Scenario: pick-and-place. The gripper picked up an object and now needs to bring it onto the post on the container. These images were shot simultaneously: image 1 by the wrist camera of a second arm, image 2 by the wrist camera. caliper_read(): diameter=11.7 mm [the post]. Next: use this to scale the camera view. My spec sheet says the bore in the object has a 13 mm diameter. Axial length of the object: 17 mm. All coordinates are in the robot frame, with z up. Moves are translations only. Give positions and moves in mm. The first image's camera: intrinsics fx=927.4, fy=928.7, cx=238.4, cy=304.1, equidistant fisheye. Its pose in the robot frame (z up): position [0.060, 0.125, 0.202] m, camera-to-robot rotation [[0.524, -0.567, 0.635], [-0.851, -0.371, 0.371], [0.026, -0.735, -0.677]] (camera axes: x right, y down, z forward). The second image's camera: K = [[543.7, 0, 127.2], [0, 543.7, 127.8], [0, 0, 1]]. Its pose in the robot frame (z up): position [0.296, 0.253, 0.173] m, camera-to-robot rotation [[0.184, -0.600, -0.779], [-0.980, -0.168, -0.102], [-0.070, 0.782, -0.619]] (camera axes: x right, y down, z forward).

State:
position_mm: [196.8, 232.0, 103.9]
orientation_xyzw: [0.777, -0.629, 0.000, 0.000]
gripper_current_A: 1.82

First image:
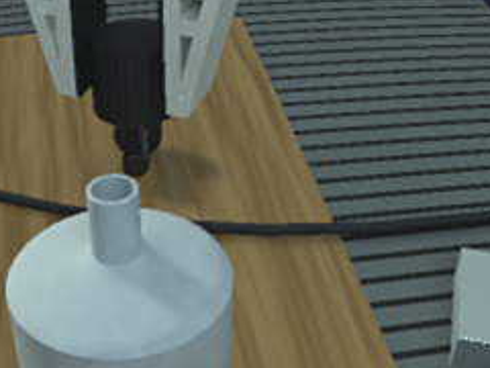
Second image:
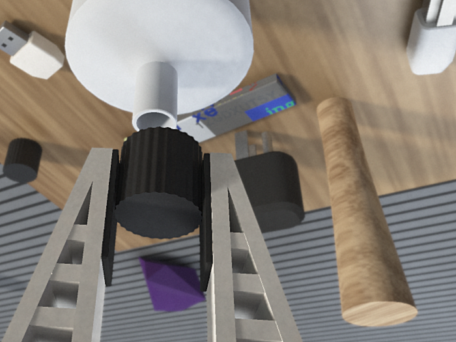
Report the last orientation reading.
[0.777, -0.629, 0.000, 0.000]
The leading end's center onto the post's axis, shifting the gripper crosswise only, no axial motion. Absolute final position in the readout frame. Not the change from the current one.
[187.2, 232.1, 103.9]
